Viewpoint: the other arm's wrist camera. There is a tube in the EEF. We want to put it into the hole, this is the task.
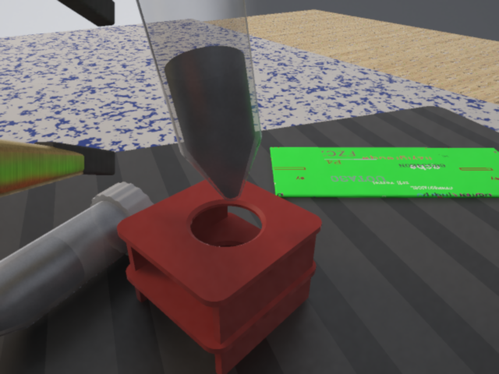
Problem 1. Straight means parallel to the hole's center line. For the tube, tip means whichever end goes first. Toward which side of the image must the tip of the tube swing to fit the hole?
Left
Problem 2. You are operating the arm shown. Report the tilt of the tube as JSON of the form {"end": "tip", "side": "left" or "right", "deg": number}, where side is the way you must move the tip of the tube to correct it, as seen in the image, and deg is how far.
{"end": "tip", "side": "left", "deg": 8.2}
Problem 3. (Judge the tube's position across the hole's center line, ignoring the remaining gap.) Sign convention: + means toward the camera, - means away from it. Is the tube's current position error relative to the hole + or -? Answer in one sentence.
The error is +.
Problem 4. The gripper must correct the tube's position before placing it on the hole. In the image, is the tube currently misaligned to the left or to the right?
To the right
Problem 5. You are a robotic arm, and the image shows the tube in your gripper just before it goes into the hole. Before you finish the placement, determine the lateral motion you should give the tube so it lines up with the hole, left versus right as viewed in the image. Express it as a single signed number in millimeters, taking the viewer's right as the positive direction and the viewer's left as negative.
-2 mm
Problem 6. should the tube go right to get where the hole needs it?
no
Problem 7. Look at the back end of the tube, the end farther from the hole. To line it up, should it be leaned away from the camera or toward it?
Away
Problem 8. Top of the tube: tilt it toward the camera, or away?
Away
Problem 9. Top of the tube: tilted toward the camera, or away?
Toward
